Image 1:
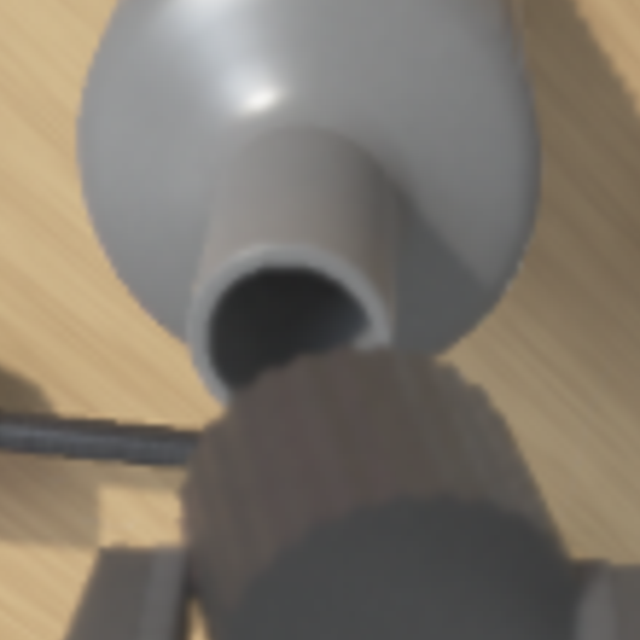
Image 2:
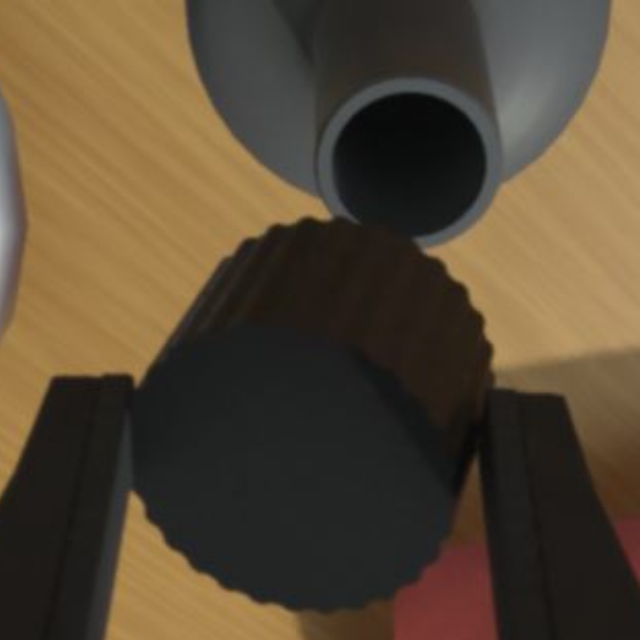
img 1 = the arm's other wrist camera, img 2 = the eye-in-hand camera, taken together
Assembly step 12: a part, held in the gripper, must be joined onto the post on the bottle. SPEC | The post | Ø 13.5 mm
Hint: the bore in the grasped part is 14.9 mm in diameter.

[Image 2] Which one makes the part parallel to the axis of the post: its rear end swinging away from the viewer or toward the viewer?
away

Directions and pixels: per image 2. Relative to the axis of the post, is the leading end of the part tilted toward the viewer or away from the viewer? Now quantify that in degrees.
4° away

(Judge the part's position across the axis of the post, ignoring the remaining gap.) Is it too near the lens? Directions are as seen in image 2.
No

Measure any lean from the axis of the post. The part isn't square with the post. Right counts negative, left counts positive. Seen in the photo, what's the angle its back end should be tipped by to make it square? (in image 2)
-13°

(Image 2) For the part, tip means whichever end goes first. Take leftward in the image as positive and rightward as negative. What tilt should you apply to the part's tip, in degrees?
13°
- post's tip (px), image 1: (291, 345)
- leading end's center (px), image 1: (350, 499)
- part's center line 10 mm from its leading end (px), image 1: (391, 615)
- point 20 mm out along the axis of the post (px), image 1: (270, 514)
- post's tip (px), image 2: (408, 167)
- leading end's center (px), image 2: (343, 361)
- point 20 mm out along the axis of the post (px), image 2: (419, 320)
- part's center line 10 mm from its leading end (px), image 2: (300, 449)
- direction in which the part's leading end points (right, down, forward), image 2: [0.22, -0.62, 0.75]
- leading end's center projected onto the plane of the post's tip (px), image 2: (343, 193)
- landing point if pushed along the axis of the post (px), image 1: (361, 317)
